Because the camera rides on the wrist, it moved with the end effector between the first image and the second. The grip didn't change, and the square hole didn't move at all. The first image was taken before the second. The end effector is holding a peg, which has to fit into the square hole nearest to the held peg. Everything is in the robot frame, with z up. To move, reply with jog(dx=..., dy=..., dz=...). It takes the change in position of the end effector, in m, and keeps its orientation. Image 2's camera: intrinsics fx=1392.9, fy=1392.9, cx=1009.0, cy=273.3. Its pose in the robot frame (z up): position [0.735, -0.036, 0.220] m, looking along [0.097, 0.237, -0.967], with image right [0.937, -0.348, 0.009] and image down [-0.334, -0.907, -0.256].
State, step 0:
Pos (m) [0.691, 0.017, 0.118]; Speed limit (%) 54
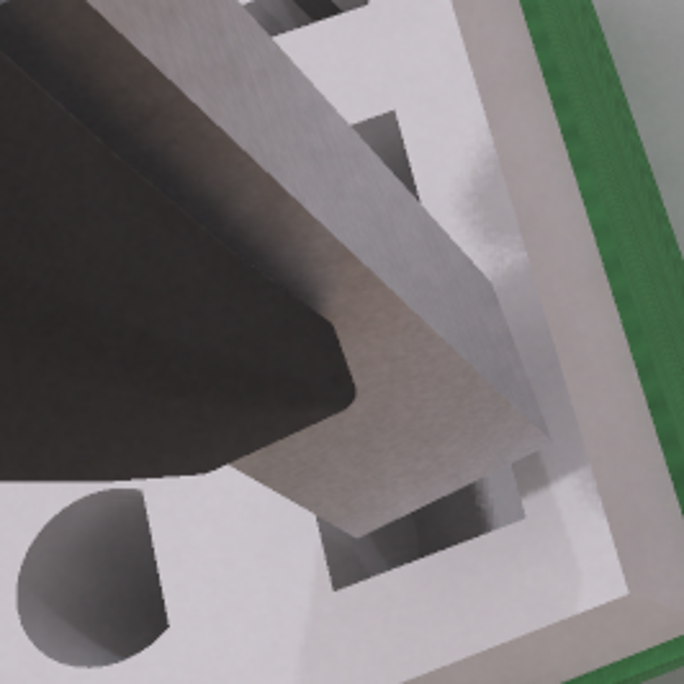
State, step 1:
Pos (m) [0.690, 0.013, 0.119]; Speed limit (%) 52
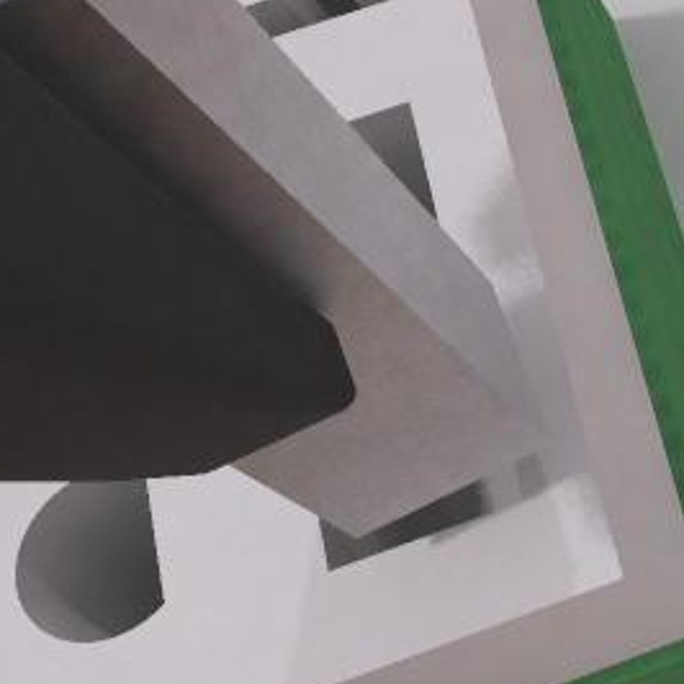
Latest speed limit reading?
52%
